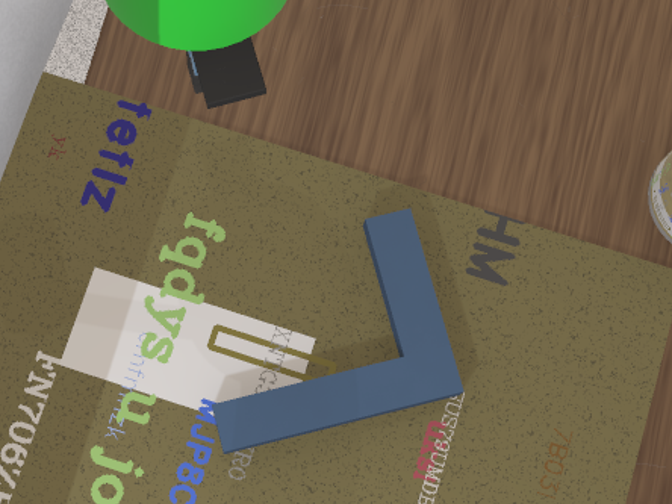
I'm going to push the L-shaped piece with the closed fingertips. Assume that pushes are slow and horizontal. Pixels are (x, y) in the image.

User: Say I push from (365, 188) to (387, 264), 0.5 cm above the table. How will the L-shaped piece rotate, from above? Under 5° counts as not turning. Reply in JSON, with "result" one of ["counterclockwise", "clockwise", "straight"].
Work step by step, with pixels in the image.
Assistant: In the image, it goes mostly down.
The center of mass is at (363, 356).
The push's line passes right of the center of mass.
Pushing down, right of the center of mass, turns it clockwise.
Answer: {"result": "clockwise"}
